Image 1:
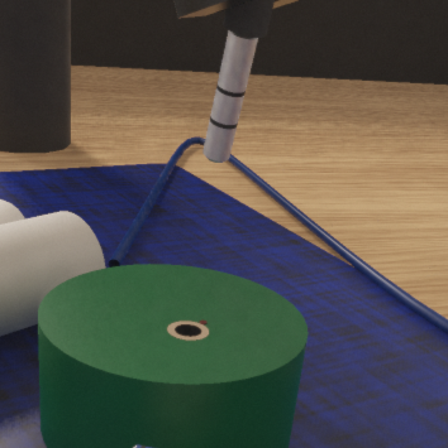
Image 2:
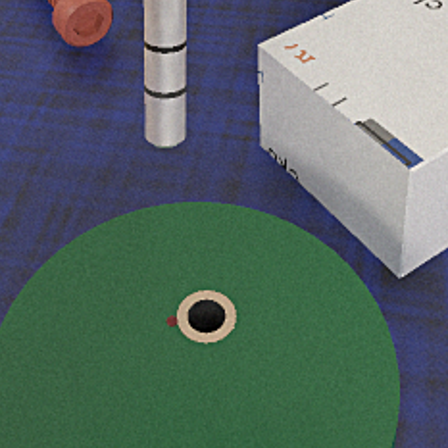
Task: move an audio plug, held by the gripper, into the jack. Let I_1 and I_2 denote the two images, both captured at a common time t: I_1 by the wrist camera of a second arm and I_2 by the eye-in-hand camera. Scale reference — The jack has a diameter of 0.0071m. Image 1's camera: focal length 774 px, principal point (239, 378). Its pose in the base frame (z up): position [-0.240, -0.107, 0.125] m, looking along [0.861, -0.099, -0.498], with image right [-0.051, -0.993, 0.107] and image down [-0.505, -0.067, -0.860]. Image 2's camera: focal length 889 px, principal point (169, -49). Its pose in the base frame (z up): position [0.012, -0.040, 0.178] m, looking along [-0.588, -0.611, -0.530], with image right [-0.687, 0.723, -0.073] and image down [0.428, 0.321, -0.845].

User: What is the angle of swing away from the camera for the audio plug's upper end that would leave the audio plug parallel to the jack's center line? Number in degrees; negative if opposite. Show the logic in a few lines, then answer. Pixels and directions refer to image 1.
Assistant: If it were straight, the audio plug would be seen about 76° from end-on
It's seen about 64° from end-on
Its upper end leans 76 - 64 = 12° closer to the camera, so its tip points farther from the camera
Final answer: 12
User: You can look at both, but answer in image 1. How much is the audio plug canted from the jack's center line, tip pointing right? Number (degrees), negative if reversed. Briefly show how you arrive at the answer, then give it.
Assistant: Tip at (215, 158)
30 mm back along its center line: (244, 28)
If it were straight, that would be at (228, 18)
The difference has a component of 16.8 px right
At about 4.72 px/mm, that's 16.8 / 4.72 = 3.6 mm
Its upper end leans asin(3.6 / 30) = 7° that way, so its tip points left
Final answer: -7
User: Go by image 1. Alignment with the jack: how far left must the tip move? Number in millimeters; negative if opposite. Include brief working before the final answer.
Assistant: Tip at (215, 158), jack at (188, 330)
Gap along the axis ≈ 44.2 mm
Pushed straight in, it lands at (199, 326)
Its miss has a component of 11.3 px right
Scale that way ≈ 3.84 px/mm
Offset = 11.3 / 3.84 = 2.9 mm
Final answer: 2.9
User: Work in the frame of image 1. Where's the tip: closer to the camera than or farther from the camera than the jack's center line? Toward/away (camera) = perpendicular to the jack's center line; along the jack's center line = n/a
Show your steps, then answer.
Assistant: Image 1: tip at (215, 158), jack at (188, 330)
Image 2: tip at (165, 140), jack at (206, 316)
Let g be the gap along the axis, d the offset away from image 1's camera, and s the offset to the right in image 1
s ≈ 2.9 mm
In image 1 it looks 40.9 mm out along the axis: 0.89 g + 0.45 d = 40.9
In image 2 it looks 25.9 mm out along the axis: 0.58 g - 0.55 d + 0.6 s = 25.9
Solving: g = 44.5 mm, d = 3.0 mm
Final answer: Farther
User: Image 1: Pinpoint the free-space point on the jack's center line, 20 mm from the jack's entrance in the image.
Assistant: (194, 258)
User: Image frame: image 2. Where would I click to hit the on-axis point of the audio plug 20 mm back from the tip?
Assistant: (165, 23)
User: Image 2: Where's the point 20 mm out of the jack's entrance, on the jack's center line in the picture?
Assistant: (200, 242)
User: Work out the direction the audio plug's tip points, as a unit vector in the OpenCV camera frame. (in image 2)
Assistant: [0.00, 0.95, 0.32]
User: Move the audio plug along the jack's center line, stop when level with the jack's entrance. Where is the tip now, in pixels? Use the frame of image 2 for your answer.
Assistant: (183, 317)
